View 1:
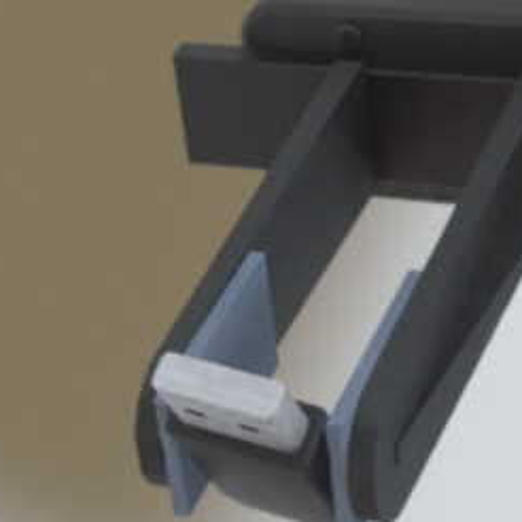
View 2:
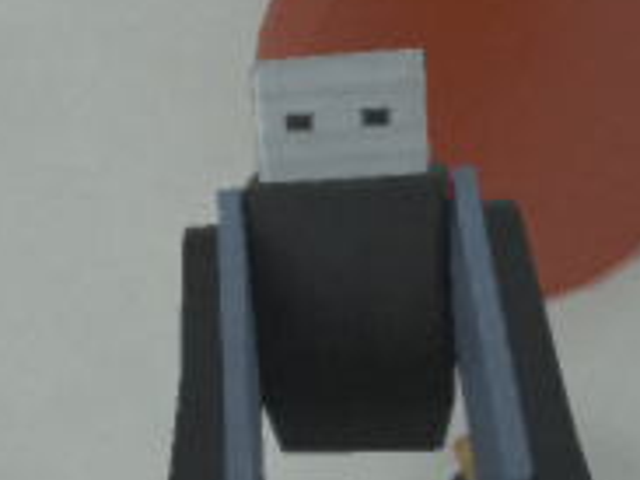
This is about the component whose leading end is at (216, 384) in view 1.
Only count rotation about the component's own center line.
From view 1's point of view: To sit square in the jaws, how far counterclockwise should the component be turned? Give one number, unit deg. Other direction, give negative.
7.1
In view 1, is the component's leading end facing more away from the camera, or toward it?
Toward
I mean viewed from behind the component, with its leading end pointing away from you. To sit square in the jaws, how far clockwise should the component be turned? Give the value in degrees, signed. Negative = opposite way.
7.1
